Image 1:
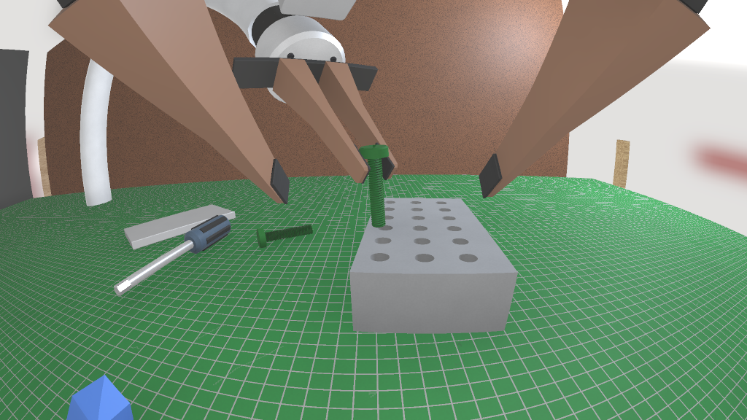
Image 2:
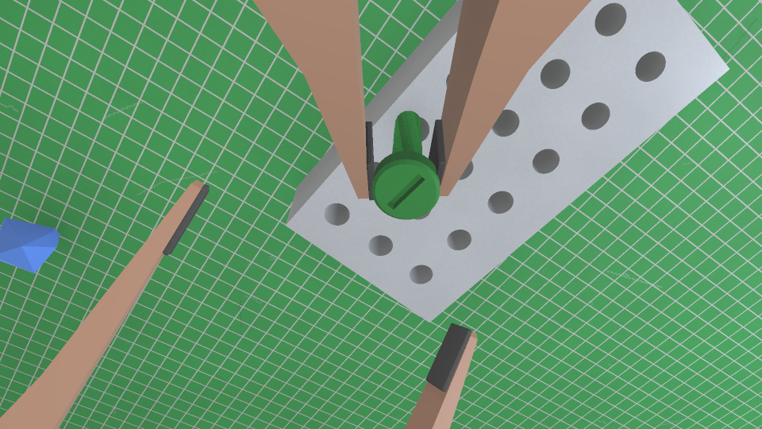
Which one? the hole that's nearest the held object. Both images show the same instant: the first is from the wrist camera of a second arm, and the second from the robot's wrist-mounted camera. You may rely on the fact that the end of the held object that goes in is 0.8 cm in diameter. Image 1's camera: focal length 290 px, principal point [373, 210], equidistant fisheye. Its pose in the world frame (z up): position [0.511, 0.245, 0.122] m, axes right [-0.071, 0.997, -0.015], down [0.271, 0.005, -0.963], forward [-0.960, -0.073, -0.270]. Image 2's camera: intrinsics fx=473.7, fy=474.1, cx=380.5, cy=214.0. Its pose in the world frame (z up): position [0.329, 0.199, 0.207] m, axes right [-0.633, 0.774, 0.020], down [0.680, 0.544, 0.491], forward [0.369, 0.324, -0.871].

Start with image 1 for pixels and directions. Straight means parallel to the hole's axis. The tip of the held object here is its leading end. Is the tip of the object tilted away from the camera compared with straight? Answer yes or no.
yes
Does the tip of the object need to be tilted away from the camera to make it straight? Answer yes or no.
no
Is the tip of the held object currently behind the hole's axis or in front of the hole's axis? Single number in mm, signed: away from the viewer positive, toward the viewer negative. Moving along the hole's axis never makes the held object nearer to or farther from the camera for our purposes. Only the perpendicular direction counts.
+0.8
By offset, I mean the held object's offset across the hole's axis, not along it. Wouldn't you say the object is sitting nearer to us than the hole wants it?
No
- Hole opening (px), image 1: [385, 227]
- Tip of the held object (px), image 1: [378, 224]
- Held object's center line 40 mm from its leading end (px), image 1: [374, 153]
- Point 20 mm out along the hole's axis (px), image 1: [385, 192]
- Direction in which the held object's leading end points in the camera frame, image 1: [0.07, 0.94, 0.34]
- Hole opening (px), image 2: [415, 130]
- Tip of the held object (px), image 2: [408, 122]
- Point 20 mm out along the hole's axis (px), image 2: [421, 155]
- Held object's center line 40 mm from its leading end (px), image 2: [406, 184]
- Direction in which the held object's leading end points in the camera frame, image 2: [0.06, -0.51, 0.86]
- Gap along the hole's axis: 1.4 mm
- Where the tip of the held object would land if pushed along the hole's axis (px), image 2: [408, 121]
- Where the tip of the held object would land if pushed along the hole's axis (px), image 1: [378, 227]
